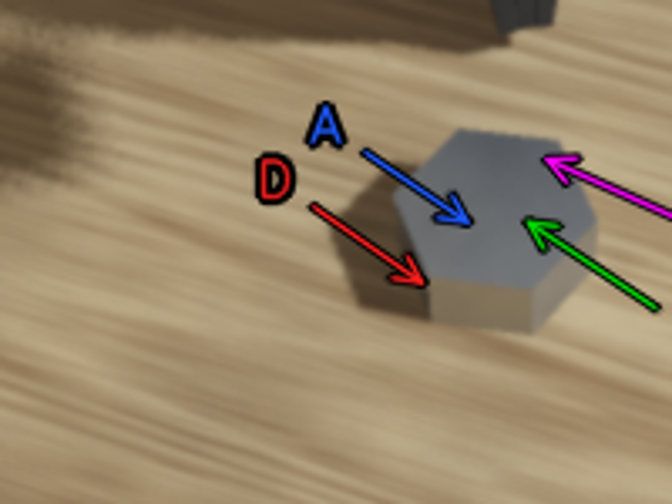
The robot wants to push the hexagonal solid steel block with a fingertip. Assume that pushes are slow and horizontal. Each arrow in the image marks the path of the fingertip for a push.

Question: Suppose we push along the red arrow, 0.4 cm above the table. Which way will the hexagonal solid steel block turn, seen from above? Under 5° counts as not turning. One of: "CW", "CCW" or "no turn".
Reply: CCW
